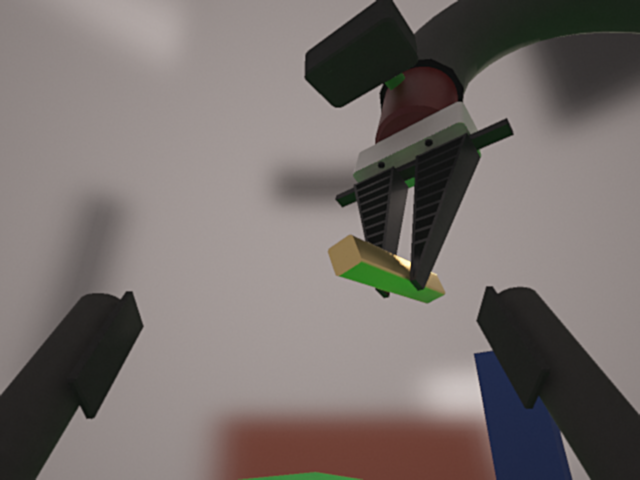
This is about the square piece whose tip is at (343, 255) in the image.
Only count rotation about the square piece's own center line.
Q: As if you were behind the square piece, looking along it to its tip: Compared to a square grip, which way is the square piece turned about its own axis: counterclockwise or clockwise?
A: clockwise
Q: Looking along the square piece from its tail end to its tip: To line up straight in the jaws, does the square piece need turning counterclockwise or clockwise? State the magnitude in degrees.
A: 15.8° counterclockwise
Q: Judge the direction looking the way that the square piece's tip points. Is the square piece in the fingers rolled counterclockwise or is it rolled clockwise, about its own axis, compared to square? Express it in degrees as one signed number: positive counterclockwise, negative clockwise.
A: -15.8
